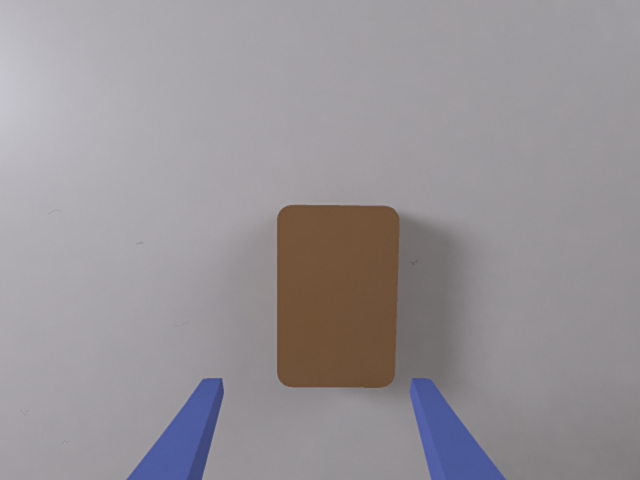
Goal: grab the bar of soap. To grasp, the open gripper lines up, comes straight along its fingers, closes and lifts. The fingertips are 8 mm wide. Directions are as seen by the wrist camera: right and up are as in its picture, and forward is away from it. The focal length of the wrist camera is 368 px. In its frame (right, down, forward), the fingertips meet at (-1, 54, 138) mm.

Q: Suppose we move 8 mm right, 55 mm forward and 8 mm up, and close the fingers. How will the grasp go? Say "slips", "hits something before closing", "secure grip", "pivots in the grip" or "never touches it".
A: secure grip

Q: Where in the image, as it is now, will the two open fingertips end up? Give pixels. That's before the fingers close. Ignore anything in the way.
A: (267, 327) and (400, 327)

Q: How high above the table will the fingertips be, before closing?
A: 8 mm
